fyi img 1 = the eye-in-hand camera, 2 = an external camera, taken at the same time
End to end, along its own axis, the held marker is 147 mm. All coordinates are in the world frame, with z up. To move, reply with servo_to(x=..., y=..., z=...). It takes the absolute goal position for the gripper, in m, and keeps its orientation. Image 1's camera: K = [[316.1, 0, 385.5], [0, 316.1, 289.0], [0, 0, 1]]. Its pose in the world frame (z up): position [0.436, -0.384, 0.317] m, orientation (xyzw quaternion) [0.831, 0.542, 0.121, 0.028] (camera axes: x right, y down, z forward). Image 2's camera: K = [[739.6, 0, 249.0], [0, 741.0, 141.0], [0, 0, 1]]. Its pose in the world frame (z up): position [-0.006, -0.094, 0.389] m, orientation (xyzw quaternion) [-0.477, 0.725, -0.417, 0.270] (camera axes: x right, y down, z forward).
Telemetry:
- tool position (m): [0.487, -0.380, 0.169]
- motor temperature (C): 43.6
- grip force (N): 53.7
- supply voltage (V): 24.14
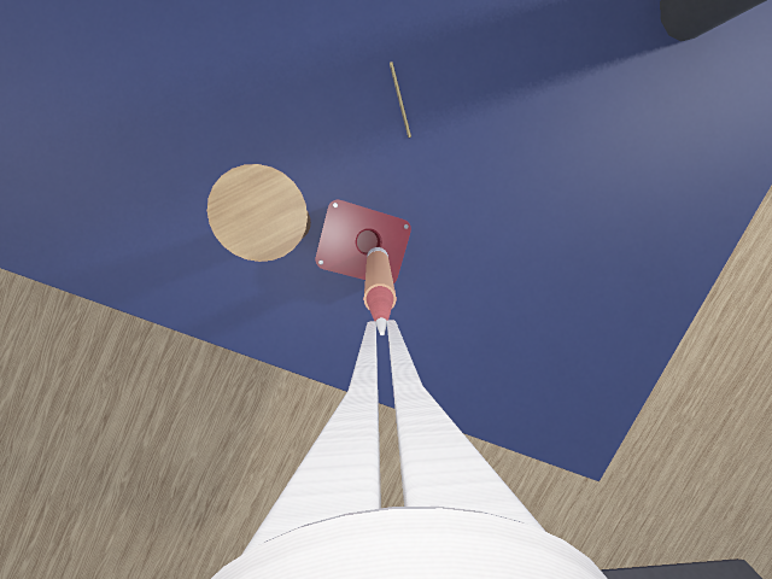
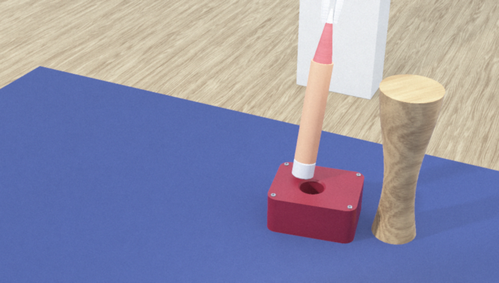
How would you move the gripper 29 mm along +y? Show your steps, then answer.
Now at [0.487, -0.380, 0.169]
Move by [0.000, 0.029, 0.000]
x: 0.487 + 0.000 = 0.487
y: -0.380 + 0.029 = -0.351
z: 0.169 + 0.000 = 0.169
Final answer: servo_to(x=0.487, y=-0.351, z=0.169)
